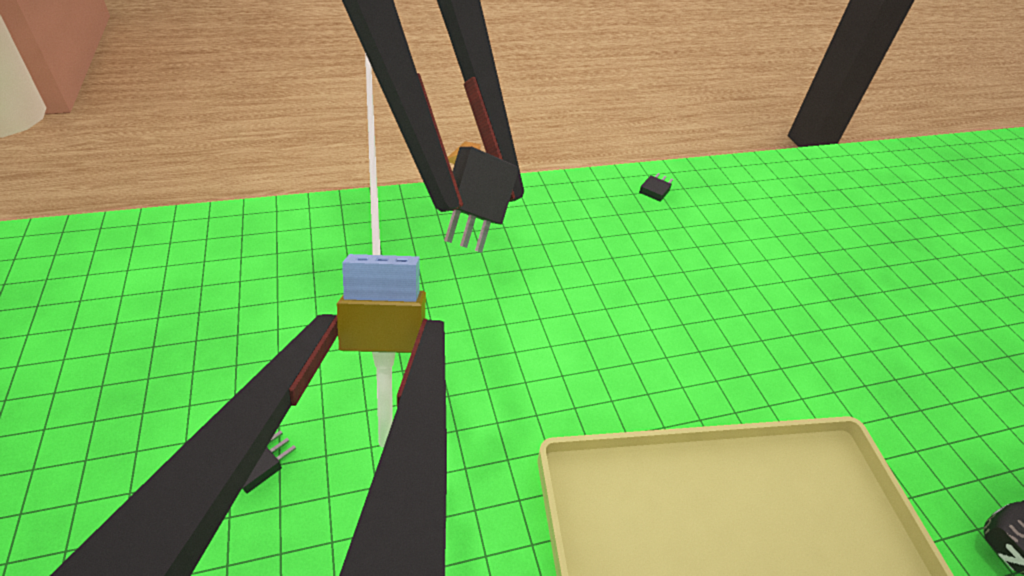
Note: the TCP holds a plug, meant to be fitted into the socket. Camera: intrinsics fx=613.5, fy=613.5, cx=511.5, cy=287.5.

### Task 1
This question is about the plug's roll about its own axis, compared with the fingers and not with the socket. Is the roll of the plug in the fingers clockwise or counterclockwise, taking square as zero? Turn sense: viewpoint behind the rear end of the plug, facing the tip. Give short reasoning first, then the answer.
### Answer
Across its tip, its midline runs from (445, 241) to (480, 252)
Square in the fingers, that would run from (448, 242) to (477, 251)
So it's rolled about 15° clockwise
Answer: Clockwise
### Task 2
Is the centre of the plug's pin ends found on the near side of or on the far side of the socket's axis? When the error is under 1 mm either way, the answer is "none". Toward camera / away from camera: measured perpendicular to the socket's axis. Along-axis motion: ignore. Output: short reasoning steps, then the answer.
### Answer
Tip at (463, 247), socket at (382, 259)
Gap along the axis ≈ 2.3 mm
Pushed straight in, it lands at (463, 255)
Its miss has a component of 4.8 px to the far side
Scale that way ≈ 0.98 px/mm
Offset = 4.8 / 0.98 = 4.9 mm
Answer: Far side
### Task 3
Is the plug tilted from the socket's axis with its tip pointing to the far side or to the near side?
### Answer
Near side
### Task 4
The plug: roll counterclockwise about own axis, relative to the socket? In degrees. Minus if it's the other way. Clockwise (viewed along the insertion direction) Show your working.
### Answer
Across its tip, its midline runs from (445, 241) to (480, 252)
Matched to the socket, that would run from (442, 240) to (484, 253)
So it's rolled about 32° counterclockwise
Answer: +32
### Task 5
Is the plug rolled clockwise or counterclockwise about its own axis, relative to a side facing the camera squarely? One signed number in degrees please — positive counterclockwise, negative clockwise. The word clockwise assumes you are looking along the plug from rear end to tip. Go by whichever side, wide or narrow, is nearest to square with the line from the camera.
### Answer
+32
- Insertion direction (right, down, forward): [-0.04, 0.95, 0.30]
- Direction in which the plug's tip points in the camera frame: [-0.28, 0.96, 0.01]
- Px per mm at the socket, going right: 3.9
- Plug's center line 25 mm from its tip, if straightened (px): (465, 153)
